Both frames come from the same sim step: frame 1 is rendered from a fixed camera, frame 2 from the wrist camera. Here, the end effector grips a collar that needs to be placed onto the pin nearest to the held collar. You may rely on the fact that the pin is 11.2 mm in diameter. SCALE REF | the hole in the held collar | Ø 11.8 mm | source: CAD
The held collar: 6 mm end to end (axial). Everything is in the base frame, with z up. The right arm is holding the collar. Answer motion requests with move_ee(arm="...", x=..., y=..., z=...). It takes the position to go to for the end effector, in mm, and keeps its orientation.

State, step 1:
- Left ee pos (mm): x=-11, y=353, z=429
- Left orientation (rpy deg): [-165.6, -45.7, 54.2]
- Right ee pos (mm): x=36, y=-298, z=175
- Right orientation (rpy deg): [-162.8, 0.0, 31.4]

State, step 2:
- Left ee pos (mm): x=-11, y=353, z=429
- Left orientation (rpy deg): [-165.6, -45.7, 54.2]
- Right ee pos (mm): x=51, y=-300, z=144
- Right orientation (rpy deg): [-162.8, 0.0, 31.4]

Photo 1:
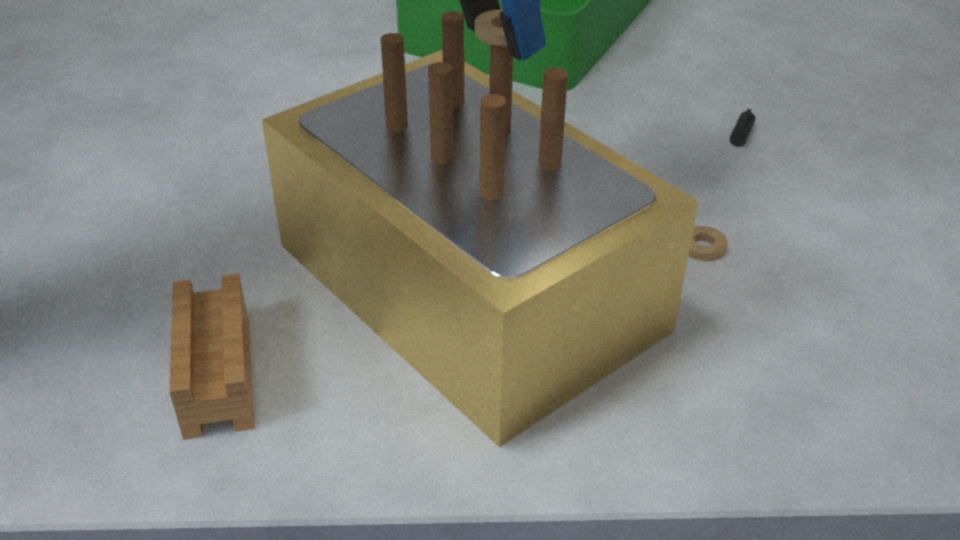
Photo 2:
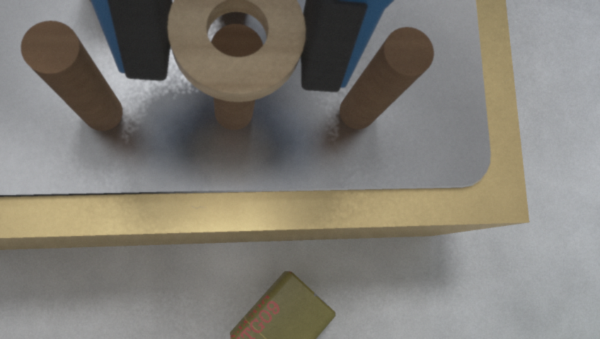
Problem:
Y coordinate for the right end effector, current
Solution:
-300 mm
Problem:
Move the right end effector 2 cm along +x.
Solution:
move_ee(arm="right", x=71, y=-300, z=144)
